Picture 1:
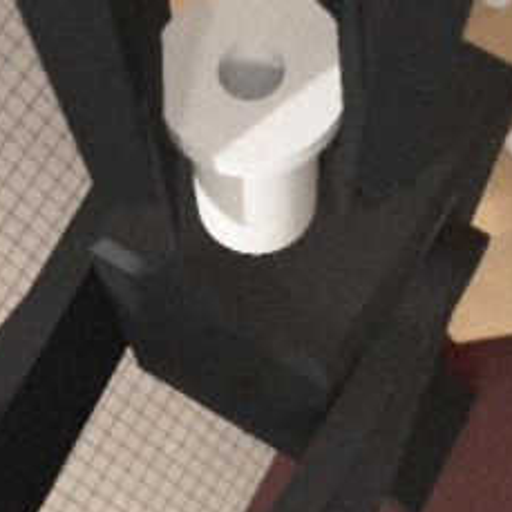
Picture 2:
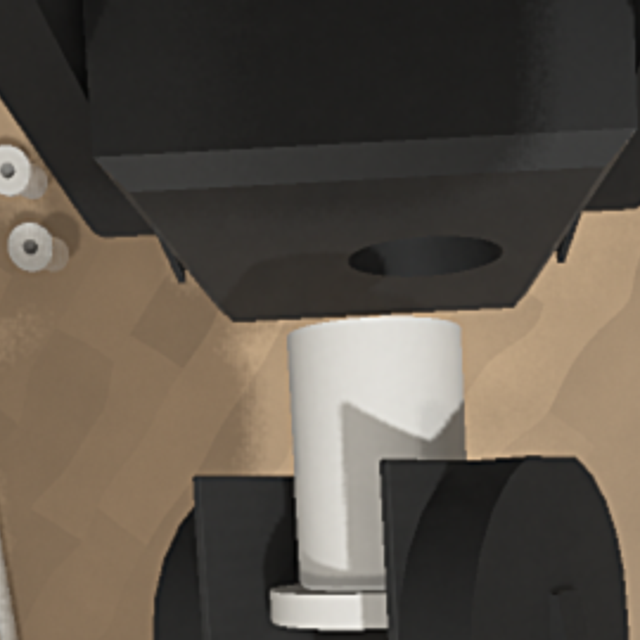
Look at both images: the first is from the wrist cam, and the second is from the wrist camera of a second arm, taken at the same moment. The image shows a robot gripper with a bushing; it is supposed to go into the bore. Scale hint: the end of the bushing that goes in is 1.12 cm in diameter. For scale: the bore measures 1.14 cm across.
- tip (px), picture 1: (257, 198)
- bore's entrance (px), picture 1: (273, 144)
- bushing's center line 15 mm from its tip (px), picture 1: (252, 96)
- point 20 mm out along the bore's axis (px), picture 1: (272, 0)
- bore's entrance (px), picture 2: (424, 257)
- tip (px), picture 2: (373, 334)
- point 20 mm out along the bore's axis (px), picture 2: (437, 531)
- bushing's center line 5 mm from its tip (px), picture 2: (377, 412)
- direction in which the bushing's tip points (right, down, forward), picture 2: [-0.05, -1.00, -0.06]
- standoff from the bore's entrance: 6.9 mm
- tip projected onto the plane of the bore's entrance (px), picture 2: (368, 224)
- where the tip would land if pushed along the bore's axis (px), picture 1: (258, 234)
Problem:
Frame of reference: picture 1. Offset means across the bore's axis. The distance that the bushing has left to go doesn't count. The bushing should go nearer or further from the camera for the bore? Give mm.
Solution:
Further, 10.0 mm.
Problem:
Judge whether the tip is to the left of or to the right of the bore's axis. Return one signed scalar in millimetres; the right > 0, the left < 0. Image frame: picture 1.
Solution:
-1.8
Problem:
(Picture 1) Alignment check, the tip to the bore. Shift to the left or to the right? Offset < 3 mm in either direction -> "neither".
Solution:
neither
